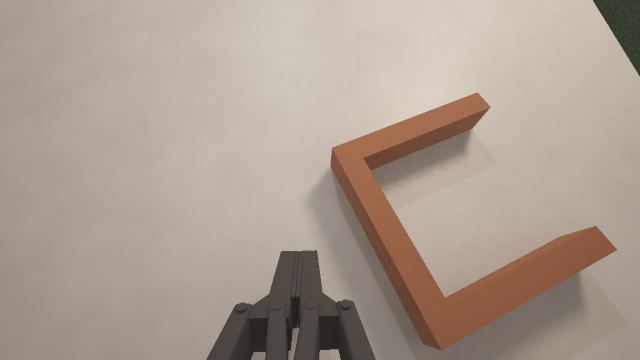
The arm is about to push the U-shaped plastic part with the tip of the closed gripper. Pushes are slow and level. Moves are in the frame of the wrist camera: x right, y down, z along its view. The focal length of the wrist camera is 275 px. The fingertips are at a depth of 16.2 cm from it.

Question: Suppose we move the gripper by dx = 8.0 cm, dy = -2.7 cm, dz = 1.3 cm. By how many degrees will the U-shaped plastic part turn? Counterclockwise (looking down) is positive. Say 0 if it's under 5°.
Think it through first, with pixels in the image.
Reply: The push goes from (299, 264) to (427, 216).
In the image, it goes mostly right.
The center of mass is at (434, 210).
The push's line passes through the center of mass.
Pushing right, through the center of mass, slides it with almost no turn.
Answer: 0
